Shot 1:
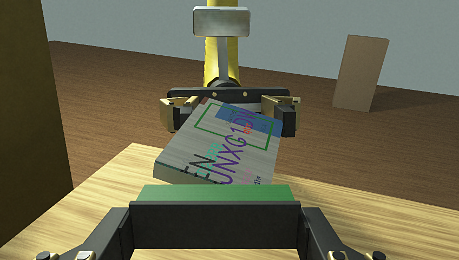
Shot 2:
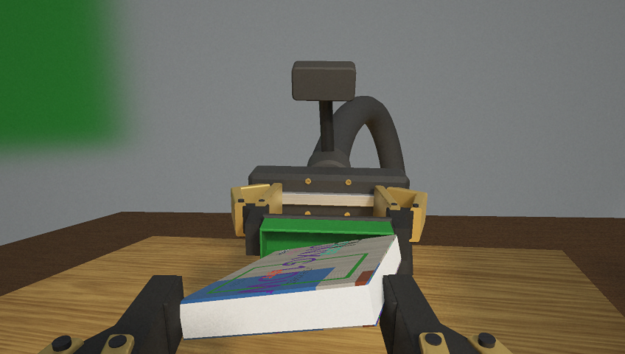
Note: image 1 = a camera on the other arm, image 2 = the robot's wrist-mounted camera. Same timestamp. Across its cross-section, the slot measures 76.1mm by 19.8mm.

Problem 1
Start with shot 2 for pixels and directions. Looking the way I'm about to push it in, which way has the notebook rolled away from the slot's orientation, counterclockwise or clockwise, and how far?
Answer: Counterclockwise, 14°.
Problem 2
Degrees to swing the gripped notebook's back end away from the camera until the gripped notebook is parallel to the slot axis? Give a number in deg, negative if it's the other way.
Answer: +14
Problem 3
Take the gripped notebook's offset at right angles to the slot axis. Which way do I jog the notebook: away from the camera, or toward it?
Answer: away
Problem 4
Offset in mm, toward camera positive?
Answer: 1.6 mm
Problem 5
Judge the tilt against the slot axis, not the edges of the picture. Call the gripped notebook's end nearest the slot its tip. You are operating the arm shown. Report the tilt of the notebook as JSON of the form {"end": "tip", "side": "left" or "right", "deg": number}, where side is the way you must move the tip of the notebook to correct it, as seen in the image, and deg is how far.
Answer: {"end": "tip", "side": "left", "deg": 14}
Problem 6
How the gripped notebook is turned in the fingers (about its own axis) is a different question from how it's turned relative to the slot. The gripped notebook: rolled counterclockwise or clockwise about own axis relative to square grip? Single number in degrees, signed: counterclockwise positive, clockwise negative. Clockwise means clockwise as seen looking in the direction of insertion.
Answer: +11
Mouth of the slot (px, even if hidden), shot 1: (216, 202)
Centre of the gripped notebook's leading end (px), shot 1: (207, 189)
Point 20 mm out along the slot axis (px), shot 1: (218, 184)
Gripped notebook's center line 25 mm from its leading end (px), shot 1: (219, 163)
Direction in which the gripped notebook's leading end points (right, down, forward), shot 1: [-0.25, 0.49, -0.84]
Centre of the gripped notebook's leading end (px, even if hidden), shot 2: (336, 255)
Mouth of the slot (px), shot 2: (325, 248)
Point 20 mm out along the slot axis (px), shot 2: (325, 264)
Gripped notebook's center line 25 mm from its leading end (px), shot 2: (324, 265)
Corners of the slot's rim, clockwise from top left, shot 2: (261, 231), (391, 235), (389, 266), (262, 261)
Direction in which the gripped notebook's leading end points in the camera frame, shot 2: [0.30, 0.00, 0.95]
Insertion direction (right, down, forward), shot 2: [0.05, -0.24, 0.97]
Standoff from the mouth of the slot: 0.0117 m
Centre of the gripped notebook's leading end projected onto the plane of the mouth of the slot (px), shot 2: (335, 246)
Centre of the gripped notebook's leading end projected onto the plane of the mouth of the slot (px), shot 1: (206, 199)
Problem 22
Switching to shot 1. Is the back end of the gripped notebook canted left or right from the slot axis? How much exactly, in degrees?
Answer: 13 degrees right
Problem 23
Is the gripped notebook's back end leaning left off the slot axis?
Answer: No
